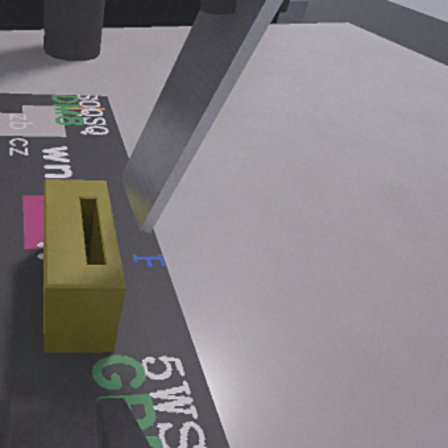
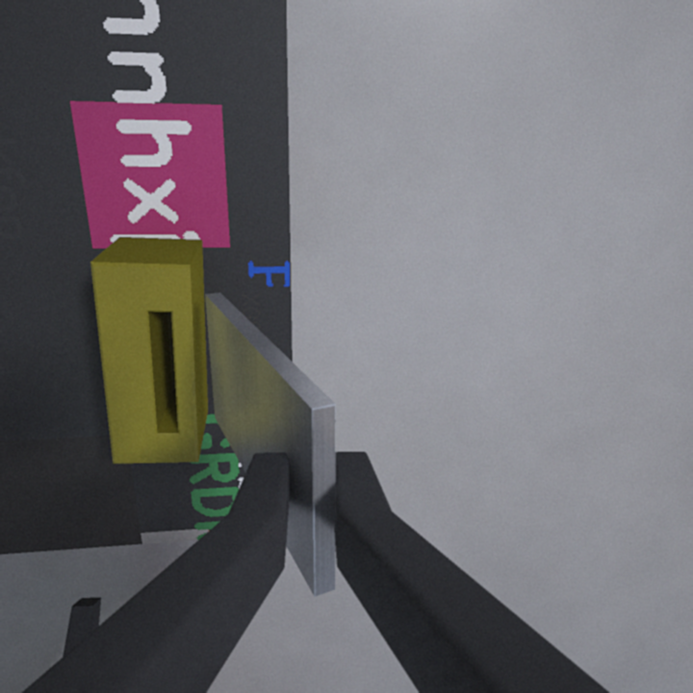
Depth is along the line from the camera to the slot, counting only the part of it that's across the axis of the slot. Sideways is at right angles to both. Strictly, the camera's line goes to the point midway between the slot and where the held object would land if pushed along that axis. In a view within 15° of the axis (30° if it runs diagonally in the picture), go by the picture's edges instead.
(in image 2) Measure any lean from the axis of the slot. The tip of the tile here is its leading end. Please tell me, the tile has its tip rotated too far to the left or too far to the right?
Too far to the left.
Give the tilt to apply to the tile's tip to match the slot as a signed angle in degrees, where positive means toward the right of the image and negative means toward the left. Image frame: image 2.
+16.0°
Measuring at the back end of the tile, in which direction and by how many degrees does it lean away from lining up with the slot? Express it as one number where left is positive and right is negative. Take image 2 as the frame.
-16.0°
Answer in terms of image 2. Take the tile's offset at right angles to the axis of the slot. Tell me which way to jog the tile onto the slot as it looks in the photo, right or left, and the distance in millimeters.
Left, 13.7 millimeters
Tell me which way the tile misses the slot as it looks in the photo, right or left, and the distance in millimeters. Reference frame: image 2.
Right, 13.7 millimeters
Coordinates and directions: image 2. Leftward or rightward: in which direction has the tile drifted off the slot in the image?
Rightward
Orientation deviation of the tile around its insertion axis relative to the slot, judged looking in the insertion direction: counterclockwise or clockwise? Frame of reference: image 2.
counterclockwise
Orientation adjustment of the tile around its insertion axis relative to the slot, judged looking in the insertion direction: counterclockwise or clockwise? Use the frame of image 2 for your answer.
clockwise
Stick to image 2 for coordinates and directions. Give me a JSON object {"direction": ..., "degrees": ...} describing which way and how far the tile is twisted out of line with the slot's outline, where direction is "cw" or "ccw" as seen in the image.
{"direction": "ccw", "degrees": 2.4}
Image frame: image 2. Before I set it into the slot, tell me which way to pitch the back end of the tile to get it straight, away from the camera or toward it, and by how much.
Away from the camera by 8.7°
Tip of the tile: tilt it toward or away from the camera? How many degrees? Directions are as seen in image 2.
Toward, 8.7°
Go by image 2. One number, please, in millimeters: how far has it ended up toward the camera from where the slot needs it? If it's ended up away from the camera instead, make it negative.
+13.3 mm
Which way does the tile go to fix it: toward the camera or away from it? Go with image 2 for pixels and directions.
Away from the camera, 13.3 mm.
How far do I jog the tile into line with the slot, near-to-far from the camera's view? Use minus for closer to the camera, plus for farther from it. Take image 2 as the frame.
+13.3 mm
